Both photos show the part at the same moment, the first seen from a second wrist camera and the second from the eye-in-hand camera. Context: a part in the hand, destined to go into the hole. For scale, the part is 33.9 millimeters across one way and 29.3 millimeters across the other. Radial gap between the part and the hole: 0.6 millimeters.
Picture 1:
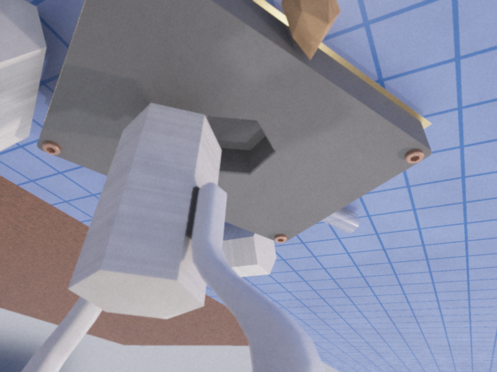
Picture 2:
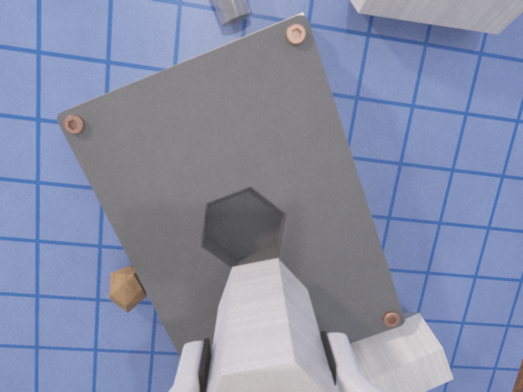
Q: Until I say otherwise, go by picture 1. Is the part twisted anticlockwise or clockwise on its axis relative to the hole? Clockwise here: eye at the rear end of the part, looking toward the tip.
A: Clockwise
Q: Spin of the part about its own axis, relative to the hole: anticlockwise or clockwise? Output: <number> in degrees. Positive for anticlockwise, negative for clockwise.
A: -9.9
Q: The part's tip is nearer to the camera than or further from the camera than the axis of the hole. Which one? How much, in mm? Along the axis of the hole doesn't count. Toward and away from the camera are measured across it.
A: Nearer, 10.6 mm
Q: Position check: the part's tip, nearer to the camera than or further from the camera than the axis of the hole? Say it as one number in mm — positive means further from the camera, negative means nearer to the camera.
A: -10.6
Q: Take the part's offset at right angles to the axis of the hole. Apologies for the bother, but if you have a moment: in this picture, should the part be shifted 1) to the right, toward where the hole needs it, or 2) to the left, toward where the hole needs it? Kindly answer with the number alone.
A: 1
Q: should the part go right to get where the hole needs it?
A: yes
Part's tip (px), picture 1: (173, 140)
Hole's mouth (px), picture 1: (230, 148)
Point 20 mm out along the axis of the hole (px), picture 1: (226, 188)
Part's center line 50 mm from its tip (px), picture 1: (142, 276)
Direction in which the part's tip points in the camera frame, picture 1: [0.04, -0.79, 0.61]
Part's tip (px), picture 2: (262, 297)
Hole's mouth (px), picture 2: (243, 231)
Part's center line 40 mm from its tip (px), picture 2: (267, 372)
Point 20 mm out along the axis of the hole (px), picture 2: (242, 252)
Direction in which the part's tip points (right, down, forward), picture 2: [-0.03, -0.26, 0.96]
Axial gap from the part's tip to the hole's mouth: 10.7 mm
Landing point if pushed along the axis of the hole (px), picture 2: (262, 283)
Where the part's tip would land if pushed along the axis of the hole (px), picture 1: (178, 119)
